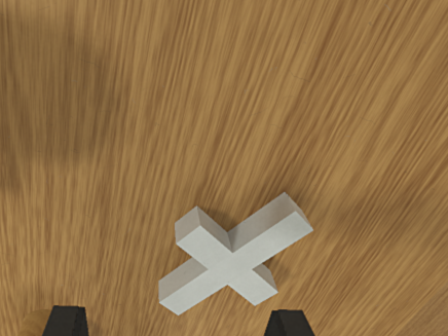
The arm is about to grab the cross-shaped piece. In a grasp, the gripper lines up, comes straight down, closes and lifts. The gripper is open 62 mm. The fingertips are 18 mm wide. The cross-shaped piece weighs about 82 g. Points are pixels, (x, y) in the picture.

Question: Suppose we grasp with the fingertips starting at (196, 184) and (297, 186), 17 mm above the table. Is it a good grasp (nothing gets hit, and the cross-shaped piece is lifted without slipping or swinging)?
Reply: No
